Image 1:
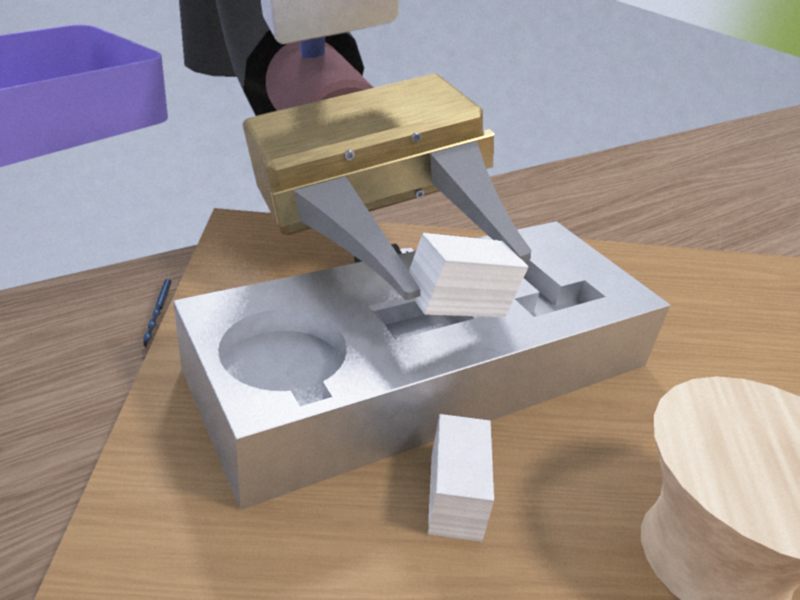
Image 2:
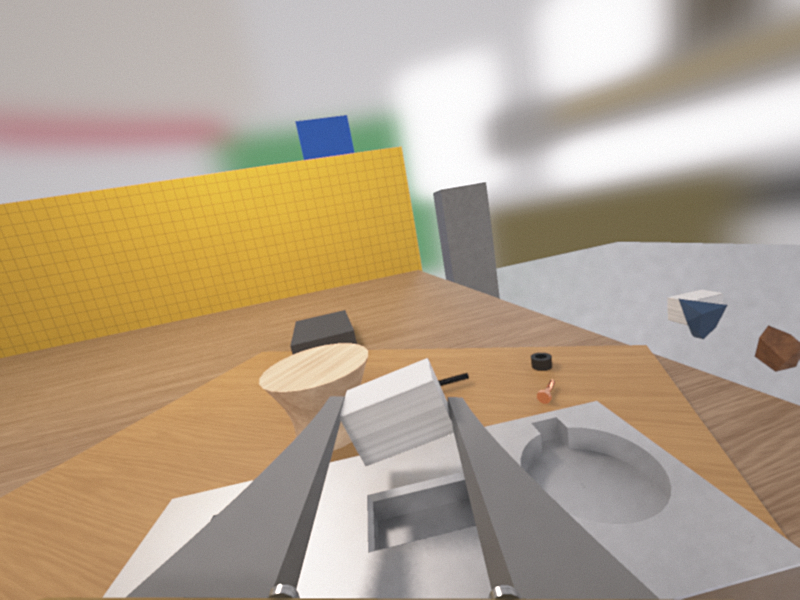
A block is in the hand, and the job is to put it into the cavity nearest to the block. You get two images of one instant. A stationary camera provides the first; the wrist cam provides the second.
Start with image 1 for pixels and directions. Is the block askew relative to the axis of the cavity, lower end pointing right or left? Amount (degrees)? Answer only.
11 degrees left
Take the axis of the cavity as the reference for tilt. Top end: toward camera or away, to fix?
toward
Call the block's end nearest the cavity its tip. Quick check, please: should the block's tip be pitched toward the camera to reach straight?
No
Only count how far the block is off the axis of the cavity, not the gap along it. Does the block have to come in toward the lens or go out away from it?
out
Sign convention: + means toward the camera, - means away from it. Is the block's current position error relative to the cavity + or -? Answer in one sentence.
The error is +.
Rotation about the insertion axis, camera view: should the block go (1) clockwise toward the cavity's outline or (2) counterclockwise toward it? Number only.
2
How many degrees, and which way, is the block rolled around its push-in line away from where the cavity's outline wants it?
6° clockwise.
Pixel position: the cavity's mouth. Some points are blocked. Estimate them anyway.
(425, 311)
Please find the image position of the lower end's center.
(454, 302)
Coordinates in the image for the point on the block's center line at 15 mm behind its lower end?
(467, 270)
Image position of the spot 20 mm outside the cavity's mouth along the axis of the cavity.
(430, 273)
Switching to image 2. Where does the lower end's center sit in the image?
(409, 434)
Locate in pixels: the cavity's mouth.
(424, 507)
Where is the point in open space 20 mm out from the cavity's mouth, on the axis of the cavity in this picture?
(415, 462)
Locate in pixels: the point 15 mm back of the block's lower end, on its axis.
(395, 404)
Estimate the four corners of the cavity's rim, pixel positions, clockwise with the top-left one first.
(371, 497), (466, 474), (484, 518), (373, 546)
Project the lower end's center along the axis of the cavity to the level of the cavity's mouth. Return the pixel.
(416, 471)
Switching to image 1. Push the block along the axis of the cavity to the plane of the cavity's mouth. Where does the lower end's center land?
(448, 337)
